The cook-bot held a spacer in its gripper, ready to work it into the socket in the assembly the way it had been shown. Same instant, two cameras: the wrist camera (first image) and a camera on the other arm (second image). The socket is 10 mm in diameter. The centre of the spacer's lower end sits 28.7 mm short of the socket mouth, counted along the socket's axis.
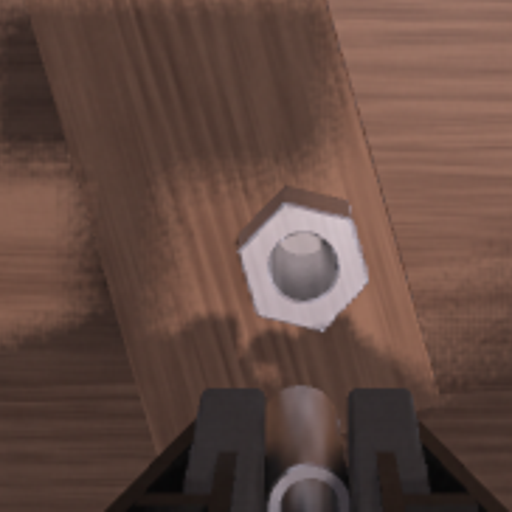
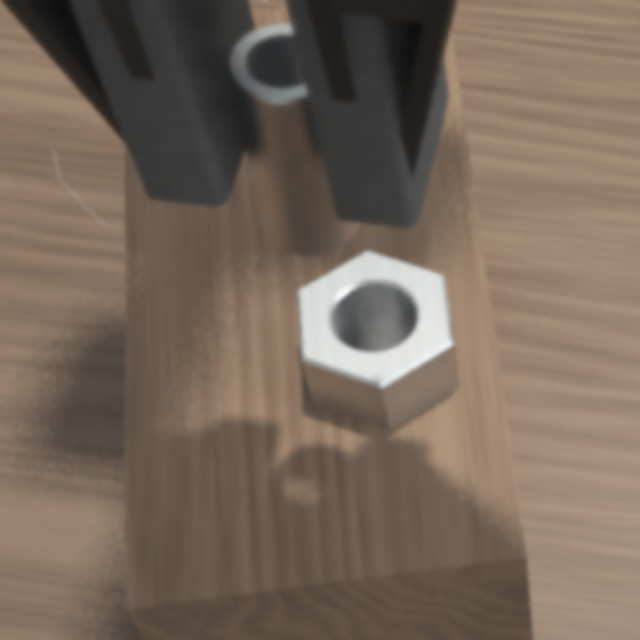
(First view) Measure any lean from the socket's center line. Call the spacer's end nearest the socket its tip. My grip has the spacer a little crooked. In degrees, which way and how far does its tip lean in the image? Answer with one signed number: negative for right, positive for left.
3°
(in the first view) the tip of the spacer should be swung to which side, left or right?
right
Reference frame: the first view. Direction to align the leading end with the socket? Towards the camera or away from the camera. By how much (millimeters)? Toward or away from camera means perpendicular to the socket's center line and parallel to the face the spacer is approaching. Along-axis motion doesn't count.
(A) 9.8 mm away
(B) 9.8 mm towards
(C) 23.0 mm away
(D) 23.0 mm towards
B
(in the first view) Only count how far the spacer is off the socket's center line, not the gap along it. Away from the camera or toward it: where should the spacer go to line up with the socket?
Toward it
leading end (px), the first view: (300, 423)
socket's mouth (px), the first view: (303, 267)
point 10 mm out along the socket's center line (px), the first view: (304, 292)
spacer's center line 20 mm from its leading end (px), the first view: (309, 505)
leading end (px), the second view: (310, 218)
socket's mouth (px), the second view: (374, 315)
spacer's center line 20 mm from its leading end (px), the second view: (284, 65)
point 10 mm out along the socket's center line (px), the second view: (363, 261)
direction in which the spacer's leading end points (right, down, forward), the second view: [-0.09, 0.49, 0.86]
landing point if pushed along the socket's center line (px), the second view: (350, 383)
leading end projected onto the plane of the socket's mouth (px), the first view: (298, 334)
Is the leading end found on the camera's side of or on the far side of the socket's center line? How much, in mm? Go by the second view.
camera's side, 8.9 mm
